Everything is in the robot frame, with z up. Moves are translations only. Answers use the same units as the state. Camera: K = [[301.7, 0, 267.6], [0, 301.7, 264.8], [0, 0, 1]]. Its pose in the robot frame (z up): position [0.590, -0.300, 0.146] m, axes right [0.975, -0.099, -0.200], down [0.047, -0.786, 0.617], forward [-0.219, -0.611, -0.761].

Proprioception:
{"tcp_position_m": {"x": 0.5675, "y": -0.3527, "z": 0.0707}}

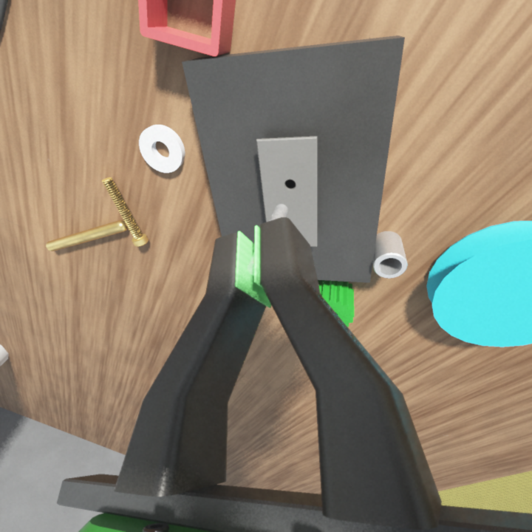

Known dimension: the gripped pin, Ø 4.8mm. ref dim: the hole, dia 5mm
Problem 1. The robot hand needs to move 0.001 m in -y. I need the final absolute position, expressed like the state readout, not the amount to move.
{"x": 0.5675, "y": -0.3537, "z": 0.0707}

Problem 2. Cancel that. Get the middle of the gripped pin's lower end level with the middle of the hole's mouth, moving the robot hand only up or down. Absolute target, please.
{"x": 0.5675, "y": -0.3527, "z": 0.0475}
